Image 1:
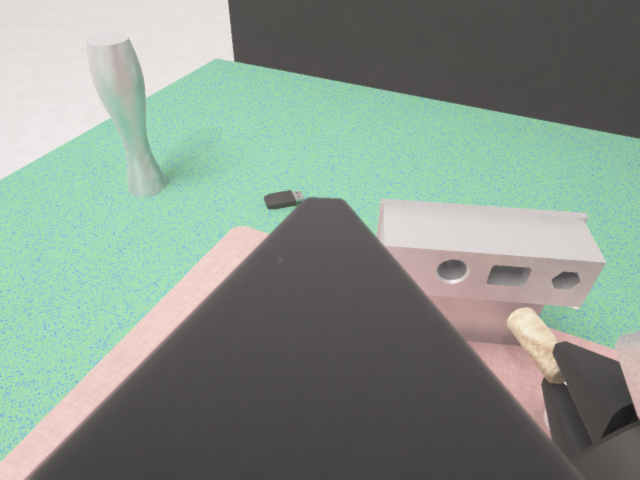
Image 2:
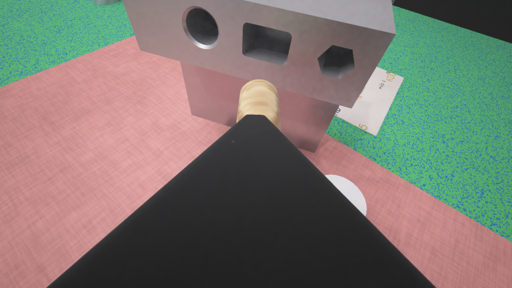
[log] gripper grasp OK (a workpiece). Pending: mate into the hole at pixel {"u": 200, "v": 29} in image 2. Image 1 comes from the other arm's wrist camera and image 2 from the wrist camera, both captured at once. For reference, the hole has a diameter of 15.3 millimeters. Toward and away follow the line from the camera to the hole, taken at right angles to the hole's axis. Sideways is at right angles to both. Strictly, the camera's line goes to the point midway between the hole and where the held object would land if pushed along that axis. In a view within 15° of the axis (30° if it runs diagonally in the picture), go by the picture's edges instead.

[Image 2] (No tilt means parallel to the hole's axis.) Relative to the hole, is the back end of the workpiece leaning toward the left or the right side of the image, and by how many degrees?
Toward the right side, 11 degrees
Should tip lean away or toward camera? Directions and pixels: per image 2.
toward
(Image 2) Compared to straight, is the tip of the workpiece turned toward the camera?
No
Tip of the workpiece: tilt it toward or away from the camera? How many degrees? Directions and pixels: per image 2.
Toward, 14°
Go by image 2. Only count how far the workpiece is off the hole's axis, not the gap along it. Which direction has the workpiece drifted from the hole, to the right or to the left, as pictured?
It has drifted to the right.
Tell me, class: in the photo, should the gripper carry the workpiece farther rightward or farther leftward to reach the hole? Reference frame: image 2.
It should carry it farther leftward.
